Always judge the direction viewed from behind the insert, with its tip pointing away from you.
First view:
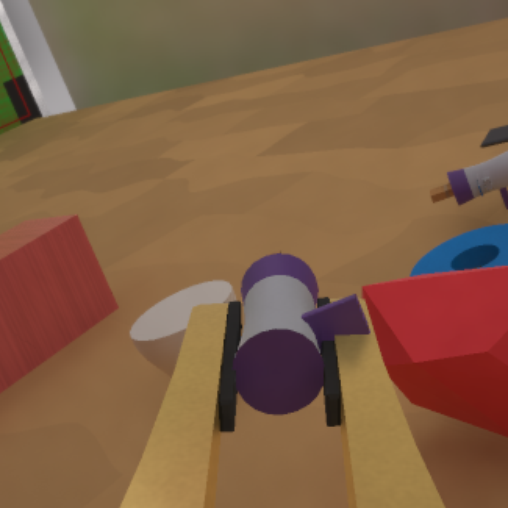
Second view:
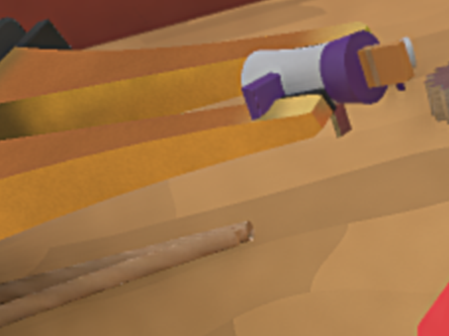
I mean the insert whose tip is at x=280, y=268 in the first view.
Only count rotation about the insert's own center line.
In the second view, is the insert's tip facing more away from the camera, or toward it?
toward
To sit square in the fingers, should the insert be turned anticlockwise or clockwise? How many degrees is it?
clockwise, 20°
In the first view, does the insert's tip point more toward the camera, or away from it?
away
